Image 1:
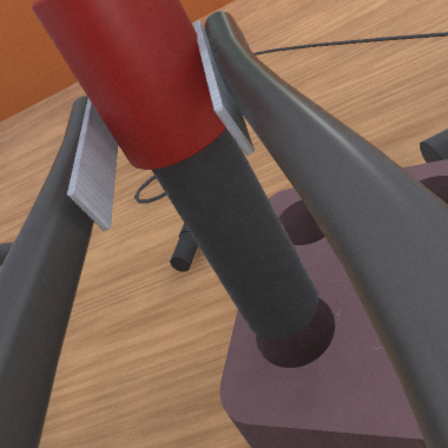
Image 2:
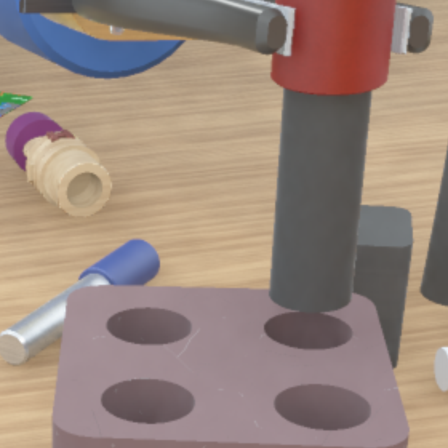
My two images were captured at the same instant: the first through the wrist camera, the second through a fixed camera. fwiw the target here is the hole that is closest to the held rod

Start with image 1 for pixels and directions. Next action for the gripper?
It's lined up and straight, so slide it straight in.
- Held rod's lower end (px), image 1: (280, 303)
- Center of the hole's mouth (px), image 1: (294, 327)
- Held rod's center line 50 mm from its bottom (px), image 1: (200, 166)
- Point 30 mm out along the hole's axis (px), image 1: (249, 253)
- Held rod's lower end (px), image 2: (310, 295)
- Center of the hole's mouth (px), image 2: (308, 330)
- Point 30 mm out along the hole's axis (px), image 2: (317, 229)
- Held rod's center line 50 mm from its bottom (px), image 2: (325, 119)
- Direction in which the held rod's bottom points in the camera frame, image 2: [0.05, 0.88, 0.48]
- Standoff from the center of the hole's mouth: 10.5 mm
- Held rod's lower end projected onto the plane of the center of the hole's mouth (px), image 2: (306, 329)
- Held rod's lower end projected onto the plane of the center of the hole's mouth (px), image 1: (295, 328)

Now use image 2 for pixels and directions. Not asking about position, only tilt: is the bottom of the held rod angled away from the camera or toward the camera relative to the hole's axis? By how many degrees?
0°

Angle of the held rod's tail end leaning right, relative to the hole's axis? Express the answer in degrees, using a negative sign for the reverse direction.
-1

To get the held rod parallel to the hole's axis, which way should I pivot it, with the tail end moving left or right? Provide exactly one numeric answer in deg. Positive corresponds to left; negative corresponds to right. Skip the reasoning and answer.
-1
